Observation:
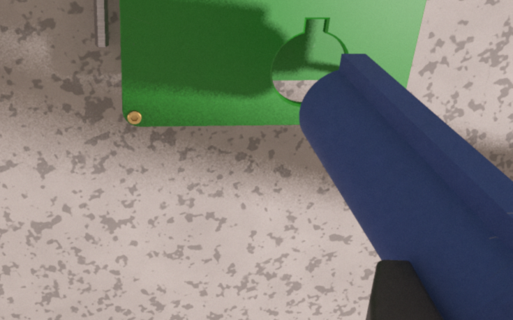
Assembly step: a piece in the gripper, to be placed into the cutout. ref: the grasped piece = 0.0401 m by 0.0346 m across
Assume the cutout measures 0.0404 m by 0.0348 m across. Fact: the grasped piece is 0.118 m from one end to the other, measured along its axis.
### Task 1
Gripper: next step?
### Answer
It's lined up and straight, so slide it straight in.
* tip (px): [342, 109]
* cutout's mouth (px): [310, 69]
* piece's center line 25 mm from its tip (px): [366, 139]
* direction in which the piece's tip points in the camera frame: [-0.09, -0.47, 0.88]
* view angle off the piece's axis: 32 degrees
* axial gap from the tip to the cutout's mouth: 44 mm
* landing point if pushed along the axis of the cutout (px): [310, 69]
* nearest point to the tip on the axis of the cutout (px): [342, 109]
